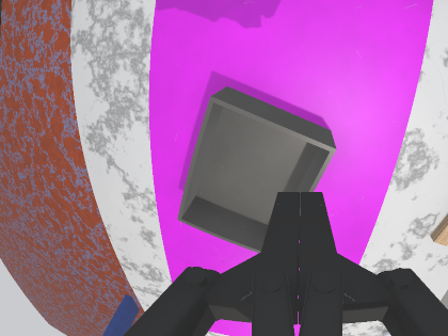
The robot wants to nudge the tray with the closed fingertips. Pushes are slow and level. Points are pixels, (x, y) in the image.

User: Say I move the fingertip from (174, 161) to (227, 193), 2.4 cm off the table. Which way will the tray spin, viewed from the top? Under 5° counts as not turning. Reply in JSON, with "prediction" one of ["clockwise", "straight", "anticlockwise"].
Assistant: {"prediction": "anticlockwise"}
